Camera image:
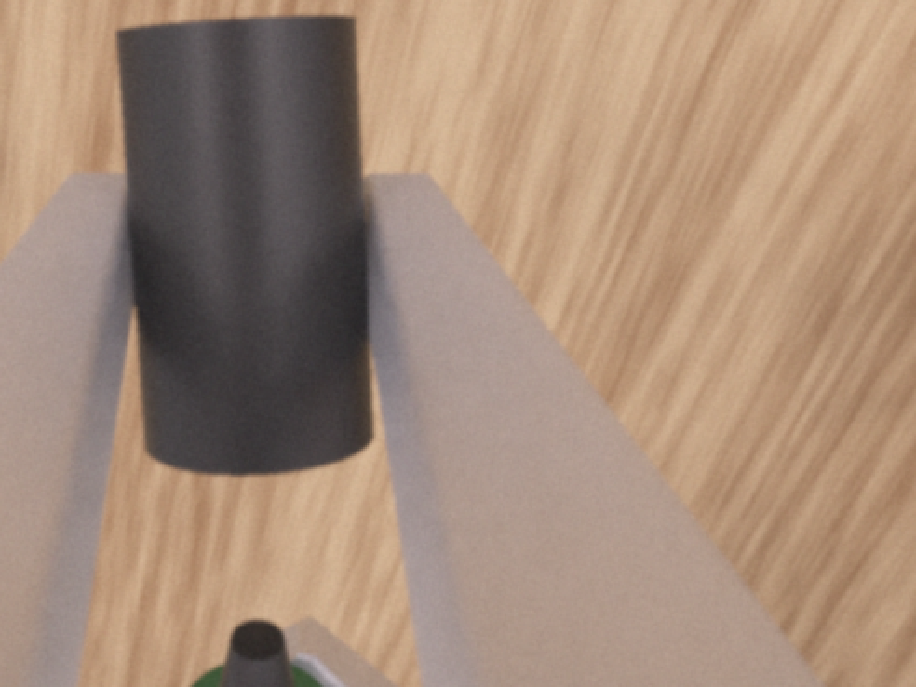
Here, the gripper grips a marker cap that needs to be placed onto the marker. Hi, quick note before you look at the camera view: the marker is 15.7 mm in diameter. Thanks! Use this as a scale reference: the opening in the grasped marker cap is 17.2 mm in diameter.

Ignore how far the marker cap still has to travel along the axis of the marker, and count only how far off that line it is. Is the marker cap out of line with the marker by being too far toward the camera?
No

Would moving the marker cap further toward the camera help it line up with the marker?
Yes

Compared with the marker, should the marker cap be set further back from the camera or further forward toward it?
Further forward

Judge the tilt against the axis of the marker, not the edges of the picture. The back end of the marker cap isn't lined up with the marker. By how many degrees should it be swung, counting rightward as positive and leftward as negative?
+3°

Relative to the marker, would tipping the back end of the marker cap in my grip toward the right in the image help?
Yes

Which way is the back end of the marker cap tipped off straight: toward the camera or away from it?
The back end is tipped away from the camera.
